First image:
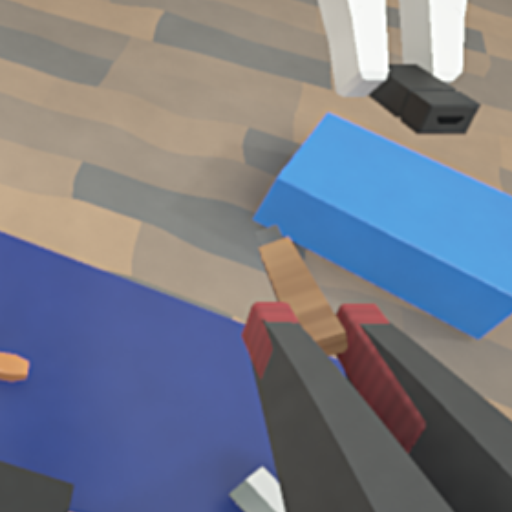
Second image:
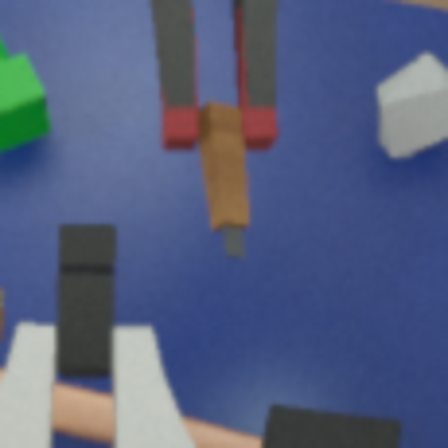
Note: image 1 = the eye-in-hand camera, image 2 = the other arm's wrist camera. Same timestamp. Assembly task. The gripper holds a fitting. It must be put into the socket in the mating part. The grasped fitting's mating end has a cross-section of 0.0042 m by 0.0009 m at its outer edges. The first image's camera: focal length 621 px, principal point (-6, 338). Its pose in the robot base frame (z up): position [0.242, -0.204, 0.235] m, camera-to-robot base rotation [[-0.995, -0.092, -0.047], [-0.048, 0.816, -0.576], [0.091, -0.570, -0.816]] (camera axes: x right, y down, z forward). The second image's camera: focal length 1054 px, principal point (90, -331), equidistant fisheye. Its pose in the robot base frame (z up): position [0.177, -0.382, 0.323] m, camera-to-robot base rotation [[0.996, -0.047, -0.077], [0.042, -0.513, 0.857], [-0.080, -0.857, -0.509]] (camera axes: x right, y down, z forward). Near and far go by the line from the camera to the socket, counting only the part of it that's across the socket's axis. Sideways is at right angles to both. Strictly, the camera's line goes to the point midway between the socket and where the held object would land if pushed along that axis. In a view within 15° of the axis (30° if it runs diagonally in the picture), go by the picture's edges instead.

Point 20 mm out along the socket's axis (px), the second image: (90, 110)
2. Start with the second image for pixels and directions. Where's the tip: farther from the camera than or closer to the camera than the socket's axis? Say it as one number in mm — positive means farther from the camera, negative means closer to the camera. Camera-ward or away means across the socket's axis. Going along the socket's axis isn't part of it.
23.8
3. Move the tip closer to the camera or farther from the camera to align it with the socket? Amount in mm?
Closer, 23.8 mm
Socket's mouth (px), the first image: (449, 120)
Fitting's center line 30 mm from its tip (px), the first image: (322, 347)
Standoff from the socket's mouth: 0.3 mm
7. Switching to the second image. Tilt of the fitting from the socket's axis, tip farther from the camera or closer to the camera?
Closer
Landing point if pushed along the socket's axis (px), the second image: (234, 258)
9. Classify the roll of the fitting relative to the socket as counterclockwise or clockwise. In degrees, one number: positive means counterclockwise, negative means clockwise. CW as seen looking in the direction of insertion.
28
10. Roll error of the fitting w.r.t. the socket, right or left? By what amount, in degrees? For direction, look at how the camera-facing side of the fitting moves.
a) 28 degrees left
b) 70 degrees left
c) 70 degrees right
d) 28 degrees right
d
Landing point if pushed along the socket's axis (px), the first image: (265, 229)
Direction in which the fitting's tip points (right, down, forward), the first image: [-0.03, -0.76, 0.65]
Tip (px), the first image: (265, 229)
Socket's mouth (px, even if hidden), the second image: (87, 228)
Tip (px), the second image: (234, 256)
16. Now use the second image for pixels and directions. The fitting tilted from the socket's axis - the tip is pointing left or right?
Right
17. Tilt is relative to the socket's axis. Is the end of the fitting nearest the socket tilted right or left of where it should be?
right
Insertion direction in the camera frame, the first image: [0.02, -0.65, 0.76]
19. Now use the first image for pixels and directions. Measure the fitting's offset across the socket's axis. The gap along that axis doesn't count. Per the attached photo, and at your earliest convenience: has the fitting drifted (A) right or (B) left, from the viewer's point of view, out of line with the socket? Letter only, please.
B
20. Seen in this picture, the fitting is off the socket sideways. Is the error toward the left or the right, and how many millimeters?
Toward the left, 33.1 mm
